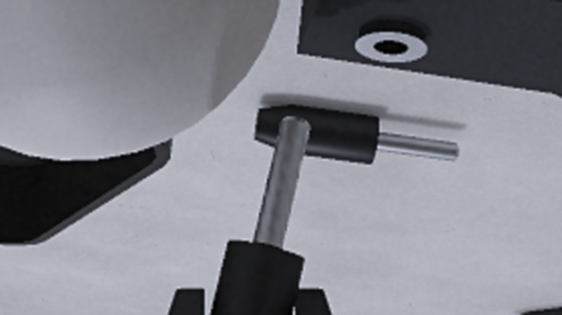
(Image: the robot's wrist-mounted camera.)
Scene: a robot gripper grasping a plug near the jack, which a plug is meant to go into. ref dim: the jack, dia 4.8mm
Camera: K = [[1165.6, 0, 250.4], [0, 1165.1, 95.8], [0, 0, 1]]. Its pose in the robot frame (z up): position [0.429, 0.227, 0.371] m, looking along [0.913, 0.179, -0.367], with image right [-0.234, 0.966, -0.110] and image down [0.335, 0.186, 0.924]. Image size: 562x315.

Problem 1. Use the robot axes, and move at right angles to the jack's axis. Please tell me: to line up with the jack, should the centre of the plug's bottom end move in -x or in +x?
-x
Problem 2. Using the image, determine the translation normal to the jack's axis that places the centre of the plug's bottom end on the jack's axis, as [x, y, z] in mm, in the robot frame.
[-3.6, 11.2, 0.0]
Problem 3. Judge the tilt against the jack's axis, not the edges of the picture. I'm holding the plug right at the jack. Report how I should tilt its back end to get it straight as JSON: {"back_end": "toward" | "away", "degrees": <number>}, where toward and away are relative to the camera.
{"back_end": "toward", "degrees": 6}
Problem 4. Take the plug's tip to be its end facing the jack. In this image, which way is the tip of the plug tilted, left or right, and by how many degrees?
Right, 7 degrees
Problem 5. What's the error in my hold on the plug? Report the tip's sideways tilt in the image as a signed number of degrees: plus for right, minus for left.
7°
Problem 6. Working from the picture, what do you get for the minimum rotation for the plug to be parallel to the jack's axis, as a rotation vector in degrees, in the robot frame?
[-5, -8, 0]
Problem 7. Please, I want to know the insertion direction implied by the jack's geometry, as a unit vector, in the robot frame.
[0.00, 0.00, -1.00]
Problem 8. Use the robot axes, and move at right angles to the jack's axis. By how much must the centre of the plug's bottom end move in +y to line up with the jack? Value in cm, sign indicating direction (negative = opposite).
1.12
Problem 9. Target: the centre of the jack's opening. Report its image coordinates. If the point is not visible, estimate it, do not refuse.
(391, 47)
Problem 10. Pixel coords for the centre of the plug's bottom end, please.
(296, 119)
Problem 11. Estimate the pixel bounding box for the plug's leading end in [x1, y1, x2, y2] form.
[286, 116, 306, 123]
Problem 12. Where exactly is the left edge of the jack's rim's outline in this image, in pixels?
(373, 45)
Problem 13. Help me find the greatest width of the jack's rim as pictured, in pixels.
35 px
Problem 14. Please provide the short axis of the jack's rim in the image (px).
14 px
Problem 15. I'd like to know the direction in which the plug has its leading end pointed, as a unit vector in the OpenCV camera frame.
[0.23, -0.94, 0.25]
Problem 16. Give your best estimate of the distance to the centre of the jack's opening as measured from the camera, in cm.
16.0 cm
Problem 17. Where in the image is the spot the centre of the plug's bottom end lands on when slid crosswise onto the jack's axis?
(385, 126)
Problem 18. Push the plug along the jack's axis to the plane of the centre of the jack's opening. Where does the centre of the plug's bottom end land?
(304, 41)
